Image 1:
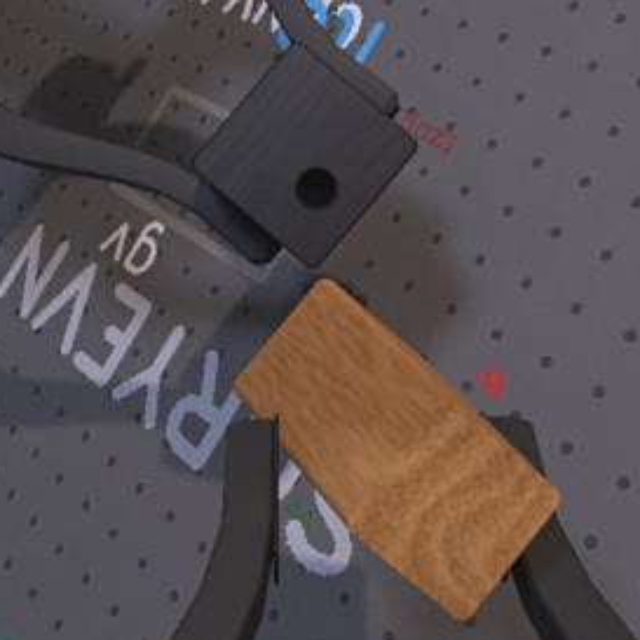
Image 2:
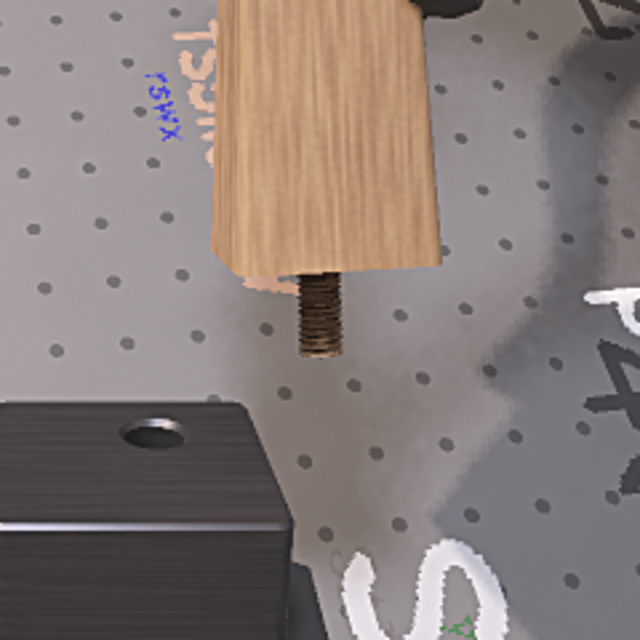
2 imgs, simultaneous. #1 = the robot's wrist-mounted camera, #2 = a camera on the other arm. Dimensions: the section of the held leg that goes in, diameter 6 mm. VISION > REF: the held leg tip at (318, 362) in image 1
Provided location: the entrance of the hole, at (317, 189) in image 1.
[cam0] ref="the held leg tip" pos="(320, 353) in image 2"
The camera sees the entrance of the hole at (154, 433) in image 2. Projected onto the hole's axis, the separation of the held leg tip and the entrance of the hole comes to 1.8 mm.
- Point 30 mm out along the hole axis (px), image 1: (321, 184)
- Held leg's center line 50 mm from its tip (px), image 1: (382, 431)
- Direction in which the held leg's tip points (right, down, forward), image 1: [-0.15, -0.01, 0.99]
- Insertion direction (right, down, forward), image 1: [0.00, 0.05, 1.00]
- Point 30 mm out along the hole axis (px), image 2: (162, 187)
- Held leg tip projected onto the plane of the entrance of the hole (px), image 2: (319, 365)
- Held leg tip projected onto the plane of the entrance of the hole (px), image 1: (318, 361)
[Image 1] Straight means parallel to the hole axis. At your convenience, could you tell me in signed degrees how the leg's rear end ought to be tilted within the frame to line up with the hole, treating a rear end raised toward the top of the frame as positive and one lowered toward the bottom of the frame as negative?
+3°
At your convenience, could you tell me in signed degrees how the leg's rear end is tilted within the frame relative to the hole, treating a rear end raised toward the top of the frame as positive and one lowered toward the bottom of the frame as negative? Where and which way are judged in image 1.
-3°
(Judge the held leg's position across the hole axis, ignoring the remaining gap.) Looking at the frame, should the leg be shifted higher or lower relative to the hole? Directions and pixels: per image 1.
Higher
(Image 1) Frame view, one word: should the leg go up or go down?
up
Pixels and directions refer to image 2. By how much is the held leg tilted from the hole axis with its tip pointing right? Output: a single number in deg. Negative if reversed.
5
